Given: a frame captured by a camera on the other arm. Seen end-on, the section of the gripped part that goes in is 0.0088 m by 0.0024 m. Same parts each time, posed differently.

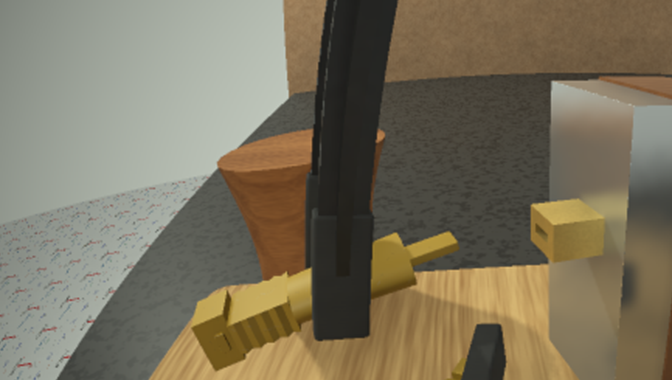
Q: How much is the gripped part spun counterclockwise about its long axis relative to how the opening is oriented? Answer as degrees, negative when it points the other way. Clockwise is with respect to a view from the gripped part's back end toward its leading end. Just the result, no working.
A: 0
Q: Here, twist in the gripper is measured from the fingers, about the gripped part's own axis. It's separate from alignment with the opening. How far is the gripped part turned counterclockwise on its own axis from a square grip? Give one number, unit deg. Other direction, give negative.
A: 1
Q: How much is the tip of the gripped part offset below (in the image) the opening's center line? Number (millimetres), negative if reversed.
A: -1.5
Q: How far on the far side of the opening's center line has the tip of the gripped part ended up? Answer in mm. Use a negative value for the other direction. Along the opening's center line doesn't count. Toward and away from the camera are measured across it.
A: 3.2
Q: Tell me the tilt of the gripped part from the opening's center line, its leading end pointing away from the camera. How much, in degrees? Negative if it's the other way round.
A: -1

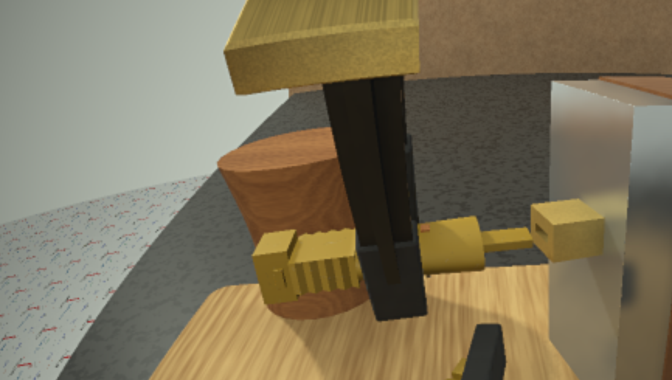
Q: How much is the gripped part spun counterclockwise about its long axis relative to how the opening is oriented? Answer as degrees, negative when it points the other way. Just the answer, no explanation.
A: -1
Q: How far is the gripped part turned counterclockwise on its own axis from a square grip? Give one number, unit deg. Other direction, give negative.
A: 28
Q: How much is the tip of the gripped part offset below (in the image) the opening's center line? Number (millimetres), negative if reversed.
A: 0.8
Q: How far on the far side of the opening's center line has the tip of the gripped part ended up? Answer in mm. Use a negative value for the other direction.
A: -2.0
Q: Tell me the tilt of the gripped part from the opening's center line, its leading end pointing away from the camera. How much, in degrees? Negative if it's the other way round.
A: -8

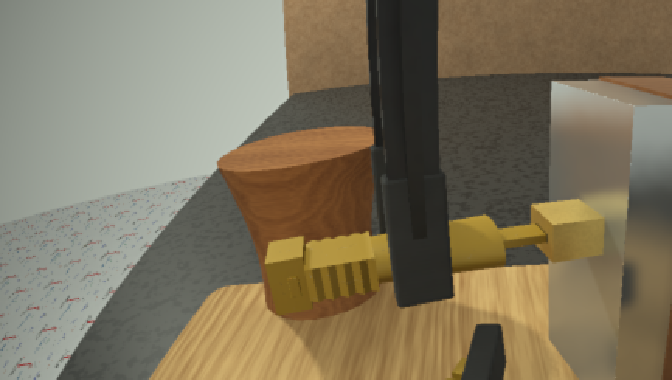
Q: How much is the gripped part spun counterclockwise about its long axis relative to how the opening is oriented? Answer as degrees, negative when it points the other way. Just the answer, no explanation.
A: 0
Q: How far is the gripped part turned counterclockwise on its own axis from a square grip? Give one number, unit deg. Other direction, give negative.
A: 0
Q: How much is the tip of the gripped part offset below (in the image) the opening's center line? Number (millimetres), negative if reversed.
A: 0.0
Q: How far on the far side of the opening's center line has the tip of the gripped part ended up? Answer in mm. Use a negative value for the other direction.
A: 0.0
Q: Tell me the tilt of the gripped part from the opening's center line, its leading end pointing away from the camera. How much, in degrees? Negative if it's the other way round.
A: 0

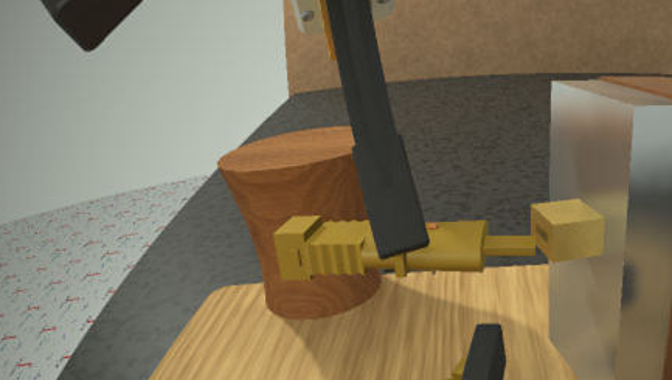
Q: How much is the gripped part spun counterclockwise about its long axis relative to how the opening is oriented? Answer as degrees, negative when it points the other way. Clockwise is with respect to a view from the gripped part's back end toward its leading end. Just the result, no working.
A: 1
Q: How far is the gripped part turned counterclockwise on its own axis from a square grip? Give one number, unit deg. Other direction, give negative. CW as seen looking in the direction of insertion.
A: -32
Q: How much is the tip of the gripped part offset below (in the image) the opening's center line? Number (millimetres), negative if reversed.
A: 3.2
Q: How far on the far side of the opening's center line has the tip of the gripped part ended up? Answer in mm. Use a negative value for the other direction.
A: -1.3
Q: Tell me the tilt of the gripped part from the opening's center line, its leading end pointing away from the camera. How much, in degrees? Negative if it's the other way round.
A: -19

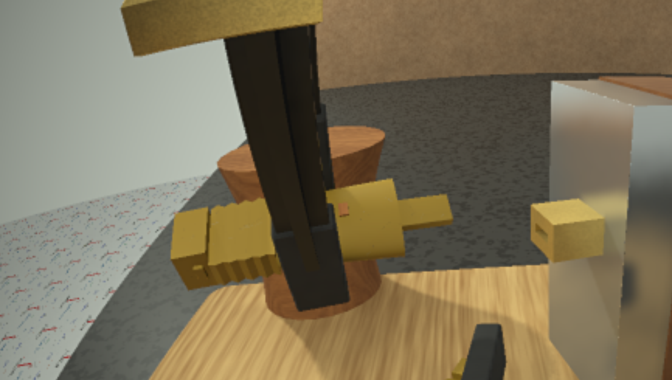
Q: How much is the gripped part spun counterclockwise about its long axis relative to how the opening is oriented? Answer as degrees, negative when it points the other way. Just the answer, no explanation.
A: -32
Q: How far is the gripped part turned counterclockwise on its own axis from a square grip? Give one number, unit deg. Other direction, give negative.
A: 0
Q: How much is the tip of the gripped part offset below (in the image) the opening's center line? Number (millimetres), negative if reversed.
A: -9.9
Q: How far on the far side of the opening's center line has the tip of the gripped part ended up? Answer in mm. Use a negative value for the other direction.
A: 1.4
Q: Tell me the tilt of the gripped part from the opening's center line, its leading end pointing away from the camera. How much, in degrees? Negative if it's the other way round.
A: 0
